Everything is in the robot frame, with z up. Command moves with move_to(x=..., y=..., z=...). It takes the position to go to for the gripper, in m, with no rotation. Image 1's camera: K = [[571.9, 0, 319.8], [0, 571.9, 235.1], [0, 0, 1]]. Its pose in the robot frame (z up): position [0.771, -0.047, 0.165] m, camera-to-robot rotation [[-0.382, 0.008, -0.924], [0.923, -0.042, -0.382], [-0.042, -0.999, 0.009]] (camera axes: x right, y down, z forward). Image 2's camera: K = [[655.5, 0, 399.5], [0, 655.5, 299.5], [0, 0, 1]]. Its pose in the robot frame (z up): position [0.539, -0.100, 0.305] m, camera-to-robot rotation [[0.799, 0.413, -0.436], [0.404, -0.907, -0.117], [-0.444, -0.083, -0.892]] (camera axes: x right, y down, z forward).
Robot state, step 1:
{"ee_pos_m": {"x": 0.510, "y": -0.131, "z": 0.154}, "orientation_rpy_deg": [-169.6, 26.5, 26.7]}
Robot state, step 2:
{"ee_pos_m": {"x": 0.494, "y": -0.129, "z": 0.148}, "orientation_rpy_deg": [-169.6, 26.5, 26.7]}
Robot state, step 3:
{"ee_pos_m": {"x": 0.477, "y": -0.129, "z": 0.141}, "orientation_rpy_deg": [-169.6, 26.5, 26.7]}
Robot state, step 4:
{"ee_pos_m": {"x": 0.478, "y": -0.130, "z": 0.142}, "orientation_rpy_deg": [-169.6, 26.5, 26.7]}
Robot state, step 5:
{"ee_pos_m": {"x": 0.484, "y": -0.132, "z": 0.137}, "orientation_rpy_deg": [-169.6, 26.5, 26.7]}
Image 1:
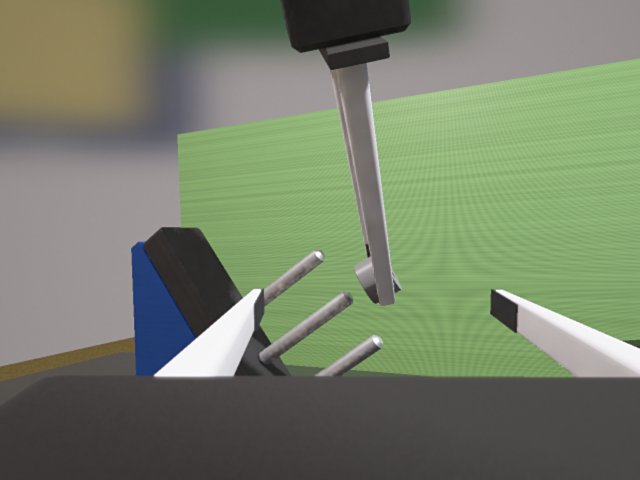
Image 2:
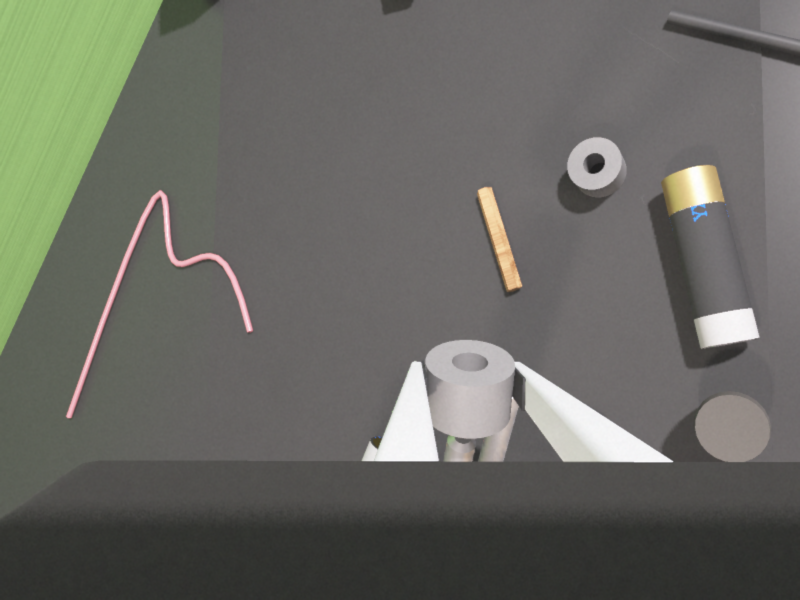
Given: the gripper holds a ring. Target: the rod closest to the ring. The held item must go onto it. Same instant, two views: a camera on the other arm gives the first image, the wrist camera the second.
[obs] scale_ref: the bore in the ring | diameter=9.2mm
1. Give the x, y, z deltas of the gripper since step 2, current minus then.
{"x": -0.010, "y": -0.003, "z": -0.011}
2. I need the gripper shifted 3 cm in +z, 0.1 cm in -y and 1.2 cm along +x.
move_to(x=0.496, y=-0.133, z=0.167)
